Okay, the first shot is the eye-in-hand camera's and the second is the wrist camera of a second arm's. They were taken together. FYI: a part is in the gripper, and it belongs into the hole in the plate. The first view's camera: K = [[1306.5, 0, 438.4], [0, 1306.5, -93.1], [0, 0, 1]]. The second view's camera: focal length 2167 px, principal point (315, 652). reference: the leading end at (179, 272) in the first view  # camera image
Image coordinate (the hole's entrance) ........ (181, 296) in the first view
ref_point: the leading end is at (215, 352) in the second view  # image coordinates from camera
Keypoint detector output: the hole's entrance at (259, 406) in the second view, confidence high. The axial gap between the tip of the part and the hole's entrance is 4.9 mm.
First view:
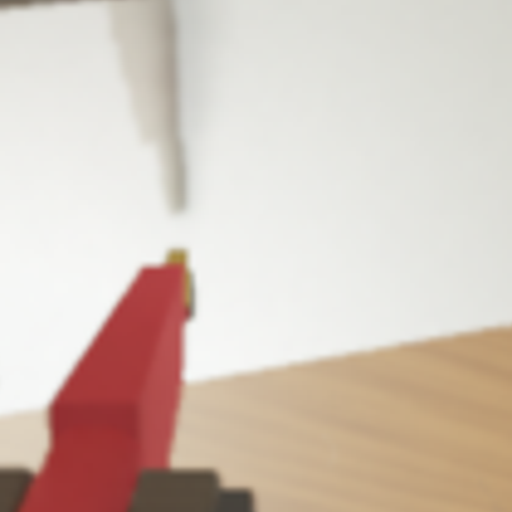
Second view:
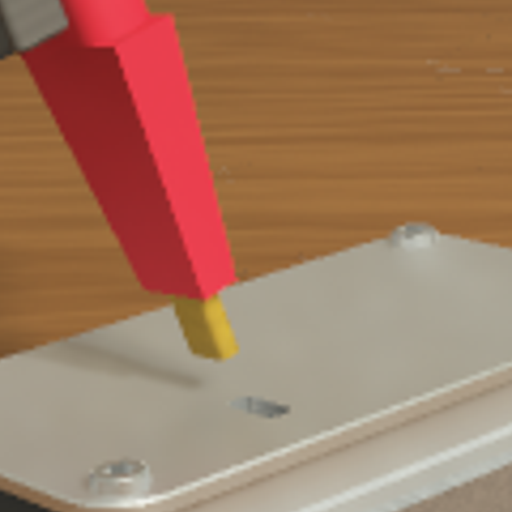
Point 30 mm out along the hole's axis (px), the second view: (236, 128)
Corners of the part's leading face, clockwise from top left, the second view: (187, 354), (205, 342), (243, 350), (225, 362)
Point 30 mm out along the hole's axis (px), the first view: (208, 482)
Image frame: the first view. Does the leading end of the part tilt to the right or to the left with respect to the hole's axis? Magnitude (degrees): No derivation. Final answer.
14 degrees right
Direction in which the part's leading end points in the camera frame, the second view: [0.31, 0.80, 0.51]
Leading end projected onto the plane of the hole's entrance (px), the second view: (219, 395)
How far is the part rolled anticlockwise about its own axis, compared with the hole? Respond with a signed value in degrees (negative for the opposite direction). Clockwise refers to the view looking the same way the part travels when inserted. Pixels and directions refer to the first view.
-2
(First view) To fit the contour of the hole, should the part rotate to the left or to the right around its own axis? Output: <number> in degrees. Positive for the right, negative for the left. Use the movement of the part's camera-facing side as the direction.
-2
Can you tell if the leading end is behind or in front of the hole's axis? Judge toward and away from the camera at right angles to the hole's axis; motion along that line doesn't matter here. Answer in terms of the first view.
In front
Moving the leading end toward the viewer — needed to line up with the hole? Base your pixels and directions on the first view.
No
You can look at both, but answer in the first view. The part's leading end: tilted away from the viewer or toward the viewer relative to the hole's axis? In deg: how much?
6 degrees away
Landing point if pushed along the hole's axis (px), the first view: (175, 247)
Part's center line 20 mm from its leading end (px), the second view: (151, 184)
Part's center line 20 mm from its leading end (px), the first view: (141, 379)
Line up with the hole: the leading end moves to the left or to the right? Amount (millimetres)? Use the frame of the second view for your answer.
4 mm right
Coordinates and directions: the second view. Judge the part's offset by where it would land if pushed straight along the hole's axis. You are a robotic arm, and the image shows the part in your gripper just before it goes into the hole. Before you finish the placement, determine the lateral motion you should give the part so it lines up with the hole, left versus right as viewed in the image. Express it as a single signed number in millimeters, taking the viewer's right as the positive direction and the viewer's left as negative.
+4 mm
